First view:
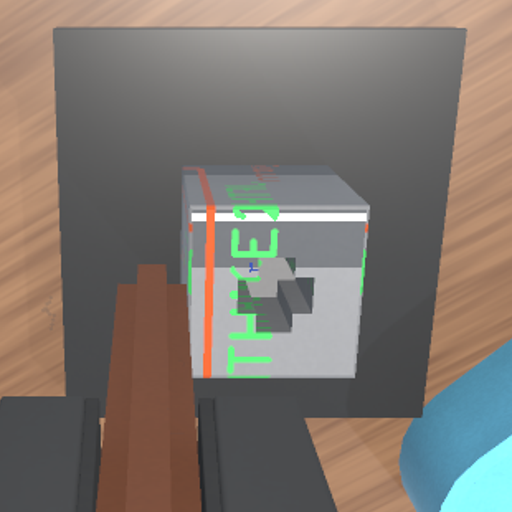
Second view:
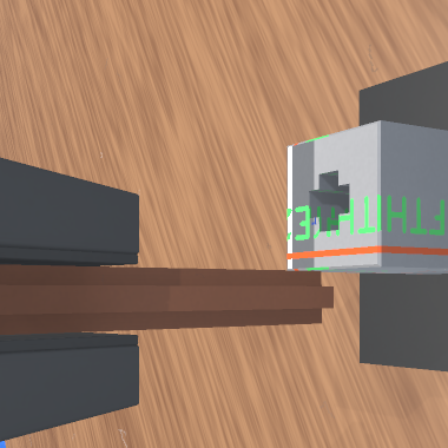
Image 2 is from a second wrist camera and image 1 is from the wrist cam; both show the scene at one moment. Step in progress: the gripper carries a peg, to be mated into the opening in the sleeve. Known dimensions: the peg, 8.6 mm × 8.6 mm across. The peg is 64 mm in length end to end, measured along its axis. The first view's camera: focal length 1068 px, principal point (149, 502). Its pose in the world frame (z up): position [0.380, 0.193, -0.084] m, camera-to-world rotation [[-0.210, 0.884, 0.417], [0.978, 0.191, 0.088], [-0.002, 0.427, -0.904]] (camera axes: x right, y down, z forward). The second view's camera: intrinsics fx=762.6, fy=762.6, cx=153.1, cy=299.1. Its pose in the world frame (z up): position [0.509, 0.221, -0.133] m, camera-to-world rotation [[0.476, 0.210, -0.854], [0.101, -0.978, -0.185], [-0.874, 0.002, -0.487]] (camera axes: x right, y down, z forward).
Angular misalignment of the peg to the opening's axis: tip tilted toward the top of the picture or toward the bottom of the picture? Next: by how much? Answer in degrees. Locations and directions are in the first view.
5.4 deg up

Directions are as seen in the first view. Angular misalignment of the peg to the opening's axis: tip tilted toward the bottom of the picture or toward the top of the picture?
up
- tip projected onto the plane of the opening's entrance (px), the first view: (152, 291)
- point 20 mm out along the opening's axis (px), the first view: (294, 340)
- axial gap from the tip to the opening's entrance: 3 mm
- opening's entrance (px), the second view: (328, 201)
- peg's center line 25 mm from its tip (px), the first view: (150, 377)
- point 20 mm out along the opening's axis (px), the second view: (230, 193)
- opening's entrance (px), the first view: (275, 295)
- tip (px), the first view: (152, 297)
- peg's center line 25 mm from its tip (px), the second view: (194, 298)
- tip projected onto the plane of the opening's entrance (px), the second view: (326, 297)
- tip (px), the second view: (313, 297)

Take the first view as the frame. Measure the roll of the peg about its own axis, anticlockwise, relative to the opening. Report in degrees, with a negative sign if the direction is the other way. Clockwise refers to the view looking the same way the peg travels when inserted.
0.0

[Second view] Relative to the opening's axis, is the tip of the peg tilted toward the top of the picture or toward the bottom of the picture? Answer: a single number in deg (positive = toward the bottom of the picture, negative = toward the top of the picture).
0.2

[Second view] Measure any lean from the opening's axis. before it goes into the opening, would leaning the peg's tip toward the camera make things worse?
no
